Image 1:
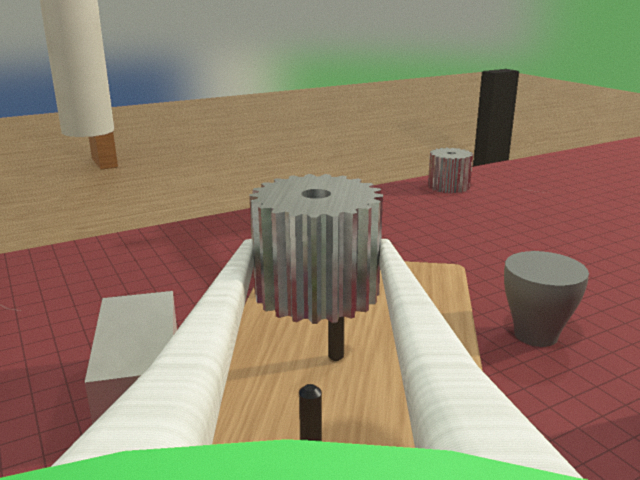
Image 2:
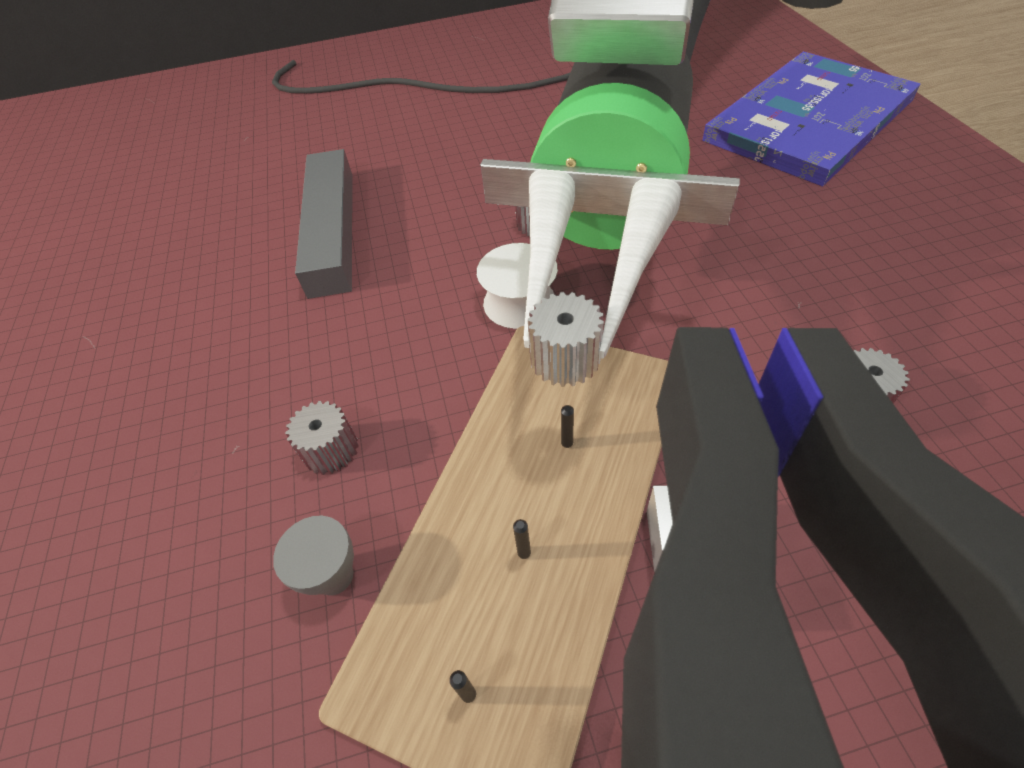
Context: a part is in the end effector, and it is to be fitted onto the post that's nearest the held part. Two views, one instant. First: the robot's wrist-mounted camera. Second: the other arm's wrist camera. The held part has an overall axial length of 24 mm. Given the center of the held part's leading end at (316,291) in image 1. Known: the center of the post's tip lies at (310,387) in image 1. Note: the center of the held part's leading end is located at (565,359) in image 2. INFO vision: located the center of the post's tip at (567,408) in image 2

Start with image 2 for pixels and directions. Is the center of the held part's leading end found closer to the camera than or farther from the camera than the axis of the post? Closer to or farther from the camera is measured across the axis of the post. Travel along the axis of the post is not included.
farther

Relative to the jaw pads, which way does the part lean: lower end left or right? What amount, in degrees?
0°

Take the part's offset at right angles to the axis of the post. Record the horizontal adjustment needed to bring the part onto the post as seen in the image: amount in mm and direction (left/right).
1 mm right

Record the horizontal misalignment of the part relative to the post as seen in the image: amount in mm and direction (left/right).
1 mm left

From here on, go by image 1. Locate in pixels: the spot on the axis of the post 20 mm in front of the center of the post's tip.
(309,319)

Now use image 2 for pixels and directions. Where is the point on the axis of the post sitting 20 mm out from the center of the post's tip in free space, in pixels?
(567,381)

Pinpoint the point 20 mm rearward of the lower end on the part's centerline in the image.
(565,325)

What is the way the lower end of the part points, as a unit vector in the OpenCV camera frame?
[0.07, 0.61, 0.79]

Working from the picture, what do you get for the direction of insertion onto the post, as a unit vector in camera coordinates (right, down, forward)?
[0.07, 0.60, 0.79]

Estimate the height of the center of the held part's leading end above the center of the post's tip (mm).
30 mm

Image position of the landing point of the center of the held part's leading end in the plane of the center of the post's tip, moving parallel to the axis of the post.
(564,401)

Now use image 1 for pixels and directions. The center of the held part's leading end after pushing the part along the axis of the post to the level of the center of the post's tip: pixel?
(317,397)

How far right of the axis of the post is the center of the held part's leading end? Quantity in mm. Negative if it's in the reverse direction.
2

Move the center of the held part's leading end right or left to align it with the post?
left
